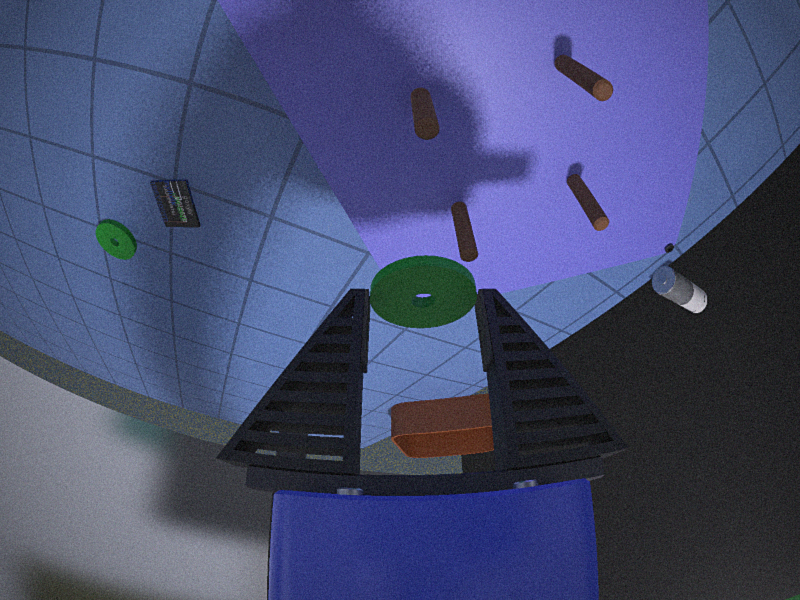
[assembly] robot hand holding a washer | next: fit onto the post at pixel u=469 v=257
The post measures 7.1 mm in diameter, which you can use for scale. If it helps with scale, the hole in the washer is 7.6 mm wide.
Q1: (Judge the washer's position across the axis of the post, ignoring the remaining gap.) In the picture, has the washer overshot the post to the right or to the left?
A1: It has overshot to the left.

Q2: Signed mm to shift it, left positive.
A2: -17.5 mm

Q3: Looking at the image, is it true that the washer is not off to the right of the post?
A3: Yes

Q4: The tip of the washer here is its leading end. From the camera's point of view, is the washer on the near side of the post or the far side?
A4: The near side.

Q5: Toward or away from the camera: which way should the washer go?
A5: Away from the camera

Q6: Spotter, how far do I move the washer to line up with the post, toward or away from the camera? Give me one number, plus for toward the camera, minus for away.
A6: -9.6 mm

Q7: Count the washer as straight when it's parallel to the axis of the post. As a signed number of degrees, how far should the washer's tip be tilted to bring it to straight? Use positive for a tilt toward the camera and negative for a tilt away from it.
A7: -2°
